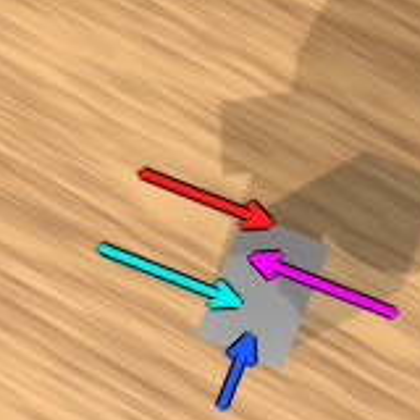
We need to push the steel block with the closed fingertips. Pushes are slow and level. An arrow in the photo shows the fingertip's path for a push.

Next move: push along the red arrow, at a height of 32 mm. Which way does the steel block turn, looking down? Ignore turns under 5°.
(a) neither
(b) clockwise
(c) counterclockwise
b
